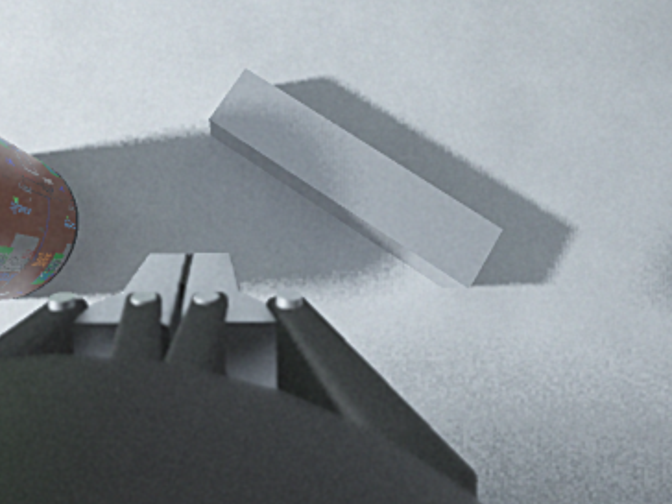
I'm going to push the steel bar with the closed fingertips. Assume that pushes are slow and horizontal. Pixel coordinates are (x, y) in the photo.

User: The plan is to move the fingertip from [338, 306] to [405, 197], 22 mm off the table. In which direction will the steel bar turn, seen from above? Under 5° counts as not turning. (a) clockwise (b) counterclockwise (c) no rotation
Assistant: b
